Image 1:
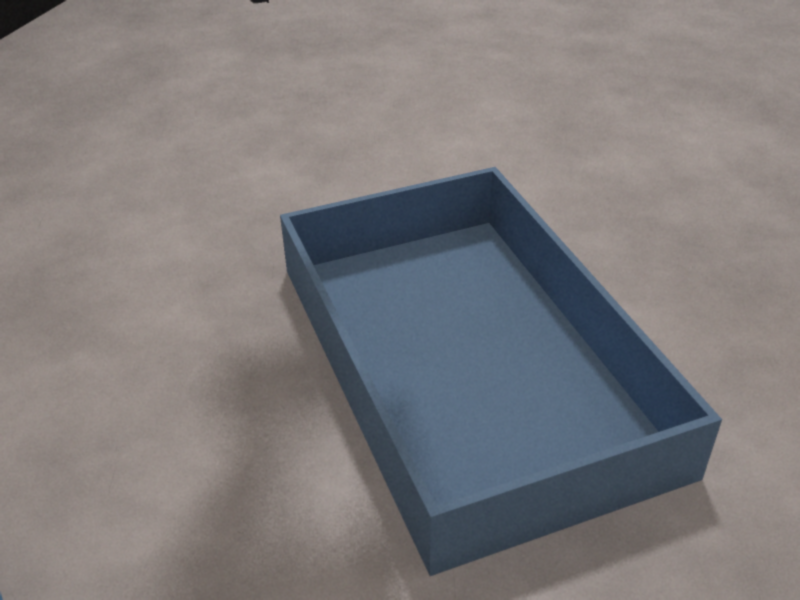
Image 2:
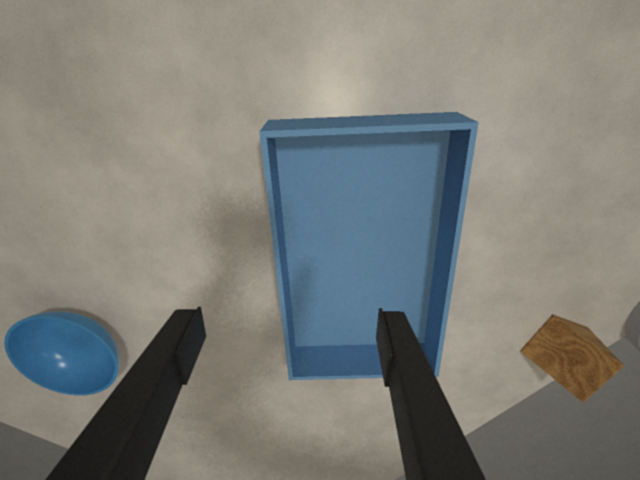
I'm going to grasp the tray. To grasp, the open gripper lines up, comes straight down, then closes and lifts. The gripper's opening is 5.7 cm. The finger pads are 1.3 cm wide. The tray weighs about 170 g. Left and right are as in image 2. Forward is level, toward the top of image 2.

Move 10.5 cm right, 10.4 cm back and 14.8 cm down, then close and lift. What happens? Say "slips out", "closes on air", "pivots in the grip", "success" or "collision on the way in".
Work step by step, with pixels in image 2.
Open fingertips: (403, 300) and (472, 301)
Their height above the table: 2.9 cm
Way in: clear.
The fingers overlap it by 1.2 cm from their tips.
Width at the pads: 0.3 cm
Once gripped, the pads press on it head-on.
Weight: about 170 g
Center of mass: (361, 257), 7.4 cm horizontally from the middle of where it's gripped
The pads can hold that.
Answer: success

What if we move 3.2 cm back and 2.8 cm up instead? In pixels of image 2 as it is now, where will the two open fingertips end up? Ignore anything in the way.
(192, 465) and (381, 467)

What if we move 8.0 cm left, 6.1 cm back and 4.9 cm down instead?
(97, 347) and (205, 348)

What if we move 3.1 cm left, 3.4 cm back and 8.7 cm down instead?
(202, 267) and (299, 268)

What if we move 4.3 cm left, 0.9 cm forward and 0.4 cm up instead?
(55, 307) and (240, 309)

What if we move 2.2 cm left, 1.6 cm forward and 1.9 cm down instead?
(151, 251) and (311, 252)

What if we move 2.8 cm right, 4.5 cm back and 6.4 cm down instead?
(302, 307) and (407, 308)

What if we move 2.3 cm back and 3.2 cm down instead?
(233, 313) and (363, 314)

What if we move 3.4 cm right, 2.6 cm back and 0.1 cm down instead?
(307, 375) and (463, 376)
